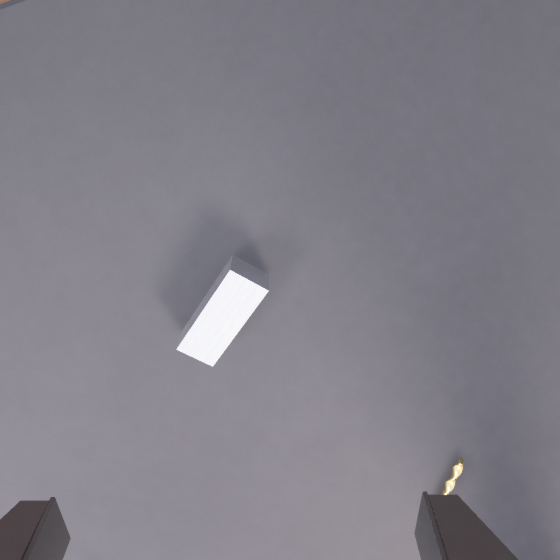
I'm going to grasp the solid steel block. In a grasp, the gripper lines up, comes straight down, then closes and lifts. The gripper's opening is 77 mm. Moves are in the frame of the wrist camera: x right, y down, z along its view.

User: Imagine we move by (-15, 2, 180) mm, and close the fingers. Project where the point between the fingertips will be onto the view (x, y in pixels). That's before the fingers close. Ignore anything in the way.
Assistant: (240, 372)

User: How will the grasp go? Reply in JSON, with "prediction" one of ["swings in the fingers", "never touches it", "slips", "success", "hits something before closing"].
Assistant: {"prediction": "never touches it"}
